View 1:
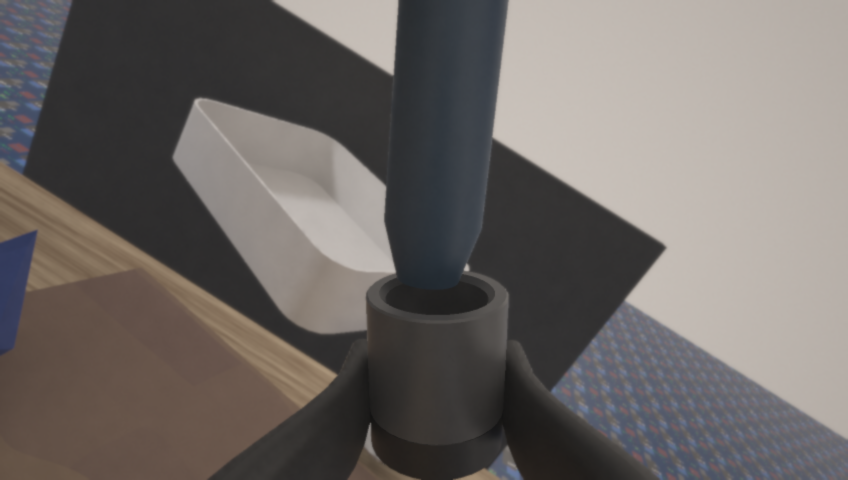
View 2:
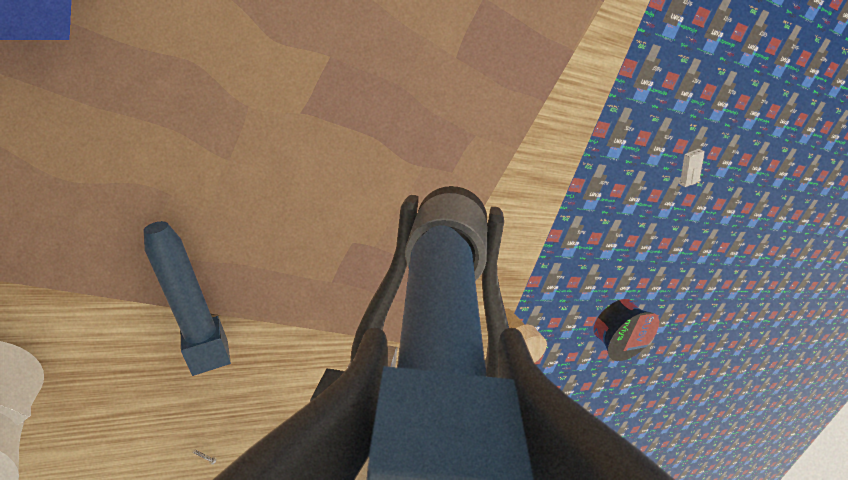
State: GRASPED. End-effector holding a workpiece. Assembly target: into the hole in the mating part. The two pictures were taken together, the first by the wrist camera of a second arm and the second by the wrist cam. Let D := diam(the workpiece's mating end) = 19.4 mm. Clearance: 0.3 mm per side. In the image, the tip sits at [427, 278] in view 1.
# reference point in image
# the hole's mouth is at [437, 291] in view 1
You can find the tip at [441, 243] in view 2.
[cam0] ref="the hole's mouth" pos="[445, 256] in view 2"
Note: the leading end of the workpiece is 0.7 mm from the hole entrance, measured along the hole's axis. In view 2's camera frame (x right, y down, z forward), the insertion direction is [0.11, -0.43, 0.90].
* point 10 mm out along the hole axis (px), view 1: [437, 241]
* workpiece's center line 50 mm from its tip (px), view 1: [452, 13]
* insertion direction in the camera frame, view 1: [0.00, 0.96, 0.29]
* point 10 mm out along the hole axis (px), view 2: [442, 270]
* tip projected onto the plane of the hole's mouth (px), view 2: [441, 242]
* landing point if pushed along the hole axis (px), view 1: [427, 281]
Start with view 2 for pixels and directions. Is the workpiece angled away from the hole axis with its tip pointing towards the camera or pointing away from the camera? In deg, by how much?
away, 0.9 degrees
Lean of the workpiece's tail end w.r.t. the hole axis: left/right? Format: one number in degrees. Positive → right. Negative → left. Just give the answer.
4.9
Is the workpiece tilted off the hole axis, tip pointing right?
no
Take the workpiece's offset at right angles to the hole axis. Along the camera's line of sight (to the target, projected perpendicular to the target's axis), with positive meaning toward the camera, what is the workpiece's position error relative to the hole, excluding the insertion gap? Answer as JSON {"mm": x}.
{"mm": 5}
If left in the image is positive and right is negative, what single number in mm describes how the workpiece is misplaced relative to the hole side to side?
+2 mm
